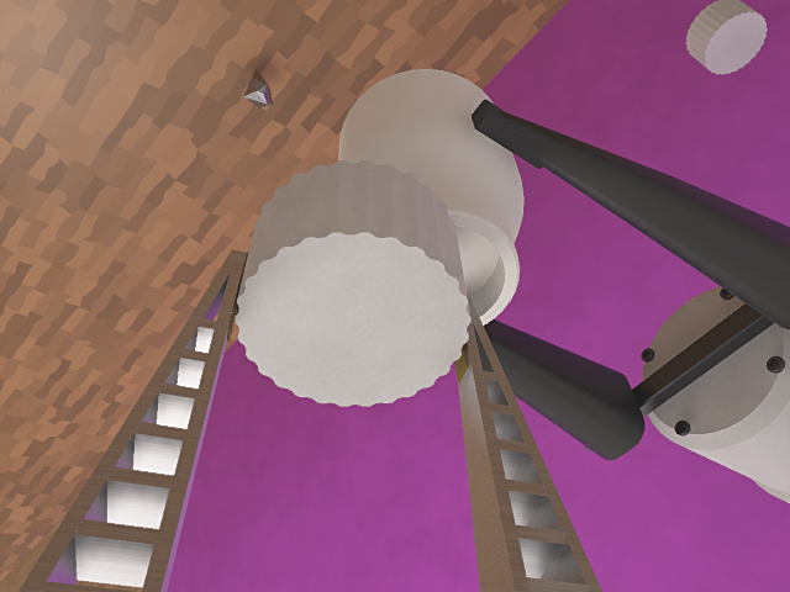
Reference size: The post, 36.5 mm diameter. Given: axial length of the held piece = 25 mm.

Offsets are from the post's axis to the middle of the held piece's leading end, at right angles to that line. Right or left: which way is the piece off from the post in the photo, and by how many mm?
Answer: Left, 17 mm
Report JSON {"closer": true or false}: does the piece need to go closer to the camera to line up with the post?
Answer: {"closer": false}
